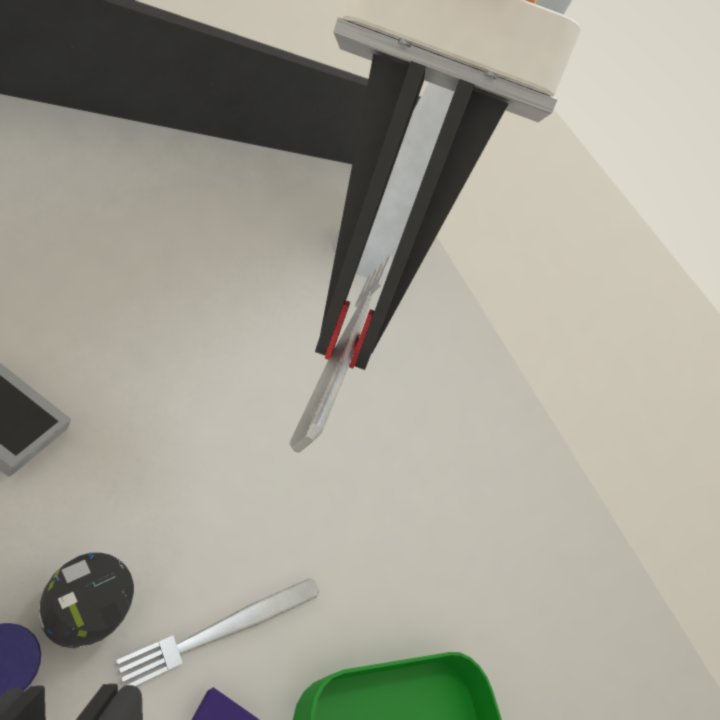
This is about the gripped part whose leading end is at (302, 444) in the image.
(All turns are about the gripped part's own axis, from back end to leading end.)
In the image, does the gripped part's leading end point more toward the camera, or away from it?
toward
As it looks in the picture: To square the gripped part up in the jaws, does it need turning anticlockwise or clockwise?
anticlockwise
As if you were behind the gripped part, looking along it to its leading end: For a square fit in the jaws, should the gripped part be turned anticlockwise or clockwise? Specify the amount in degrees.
clockwise, 24.2°
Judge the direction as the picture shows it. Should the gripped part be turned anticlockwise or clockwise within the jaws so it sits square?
anticlockwise
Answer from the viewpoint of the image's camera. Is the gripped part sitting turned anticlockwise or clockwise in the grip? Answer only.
clockwise
